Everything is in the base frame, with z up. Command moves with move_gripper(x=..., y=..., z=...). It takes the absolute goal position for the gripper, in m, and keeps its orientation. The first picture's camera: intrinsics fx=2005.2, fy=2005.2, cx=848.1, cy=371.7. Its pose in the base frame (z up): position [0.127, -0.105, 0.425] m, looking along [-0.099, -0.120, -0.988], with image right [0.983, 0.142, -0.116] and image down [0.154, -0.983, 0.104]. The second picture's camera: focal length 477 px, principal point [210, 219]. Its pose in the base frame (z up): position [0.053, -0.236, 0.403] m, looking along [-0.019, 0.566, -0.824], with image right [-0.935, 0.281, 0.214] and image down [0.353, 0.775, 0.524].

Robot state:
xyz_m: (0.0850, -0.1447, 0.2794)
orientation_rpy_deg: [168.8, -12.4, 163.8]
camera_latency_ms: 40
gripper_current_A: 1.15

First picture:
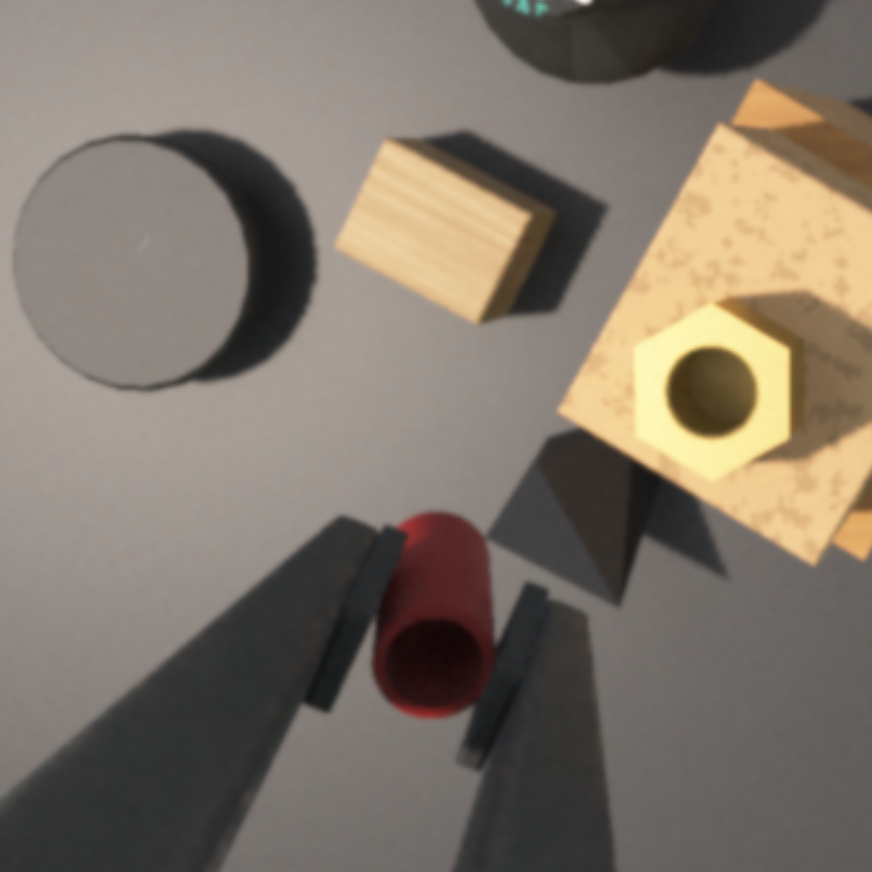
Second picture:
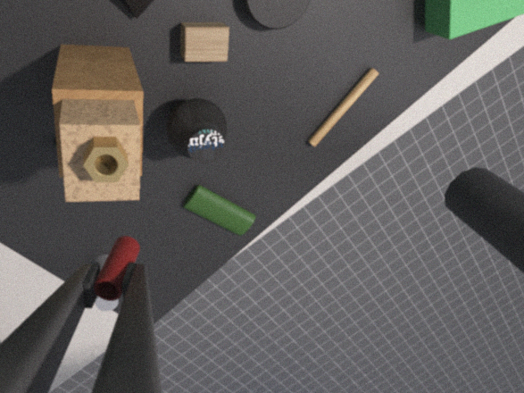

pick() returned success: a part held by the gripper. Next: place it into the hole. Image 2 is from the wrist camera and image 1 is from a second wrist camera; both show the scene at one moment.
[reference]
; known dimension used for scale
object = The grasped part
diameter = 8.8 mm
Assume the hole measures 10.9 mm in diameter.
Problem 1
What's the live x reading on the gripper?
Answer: 0.0850 m
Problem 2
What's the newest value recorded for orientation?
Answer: [168.8, -12.4, 163.8]
